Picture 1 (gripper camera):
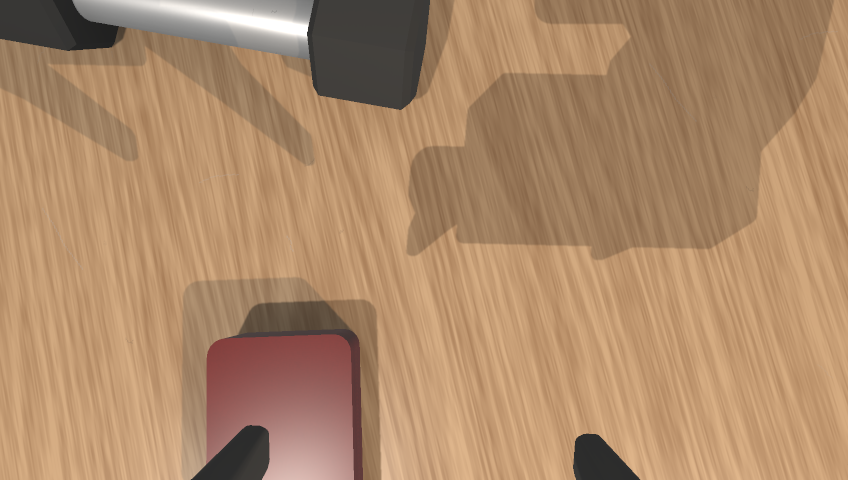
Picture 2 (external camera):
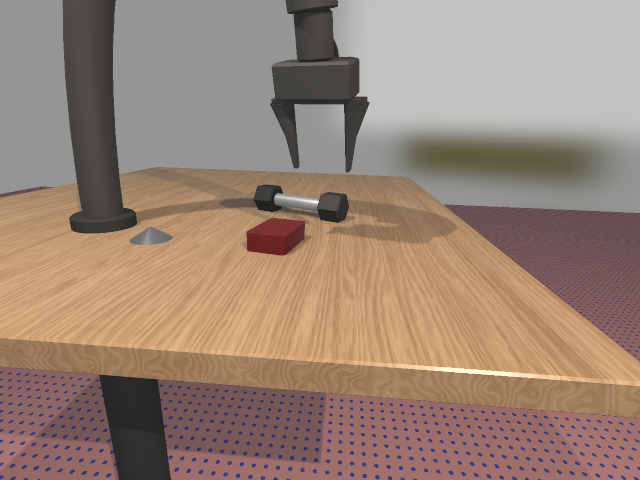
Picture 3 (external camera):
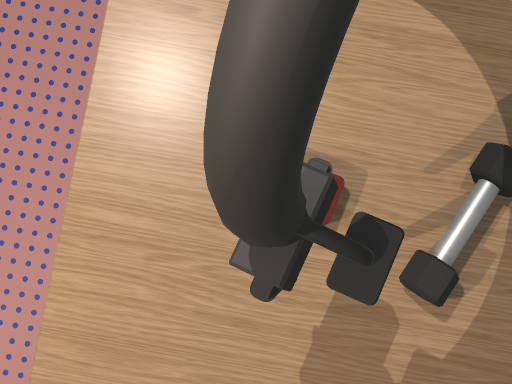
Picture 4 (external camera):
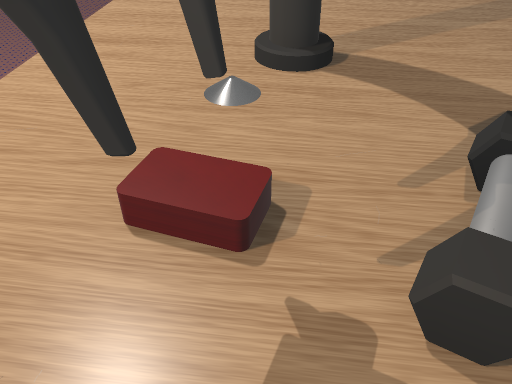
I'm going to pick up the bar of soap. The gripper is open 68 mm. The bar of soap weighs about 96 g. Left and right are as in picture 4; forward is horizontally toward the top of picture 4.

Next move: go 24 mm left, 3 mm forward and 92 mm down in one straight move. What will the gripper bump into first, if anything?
The bar of soap
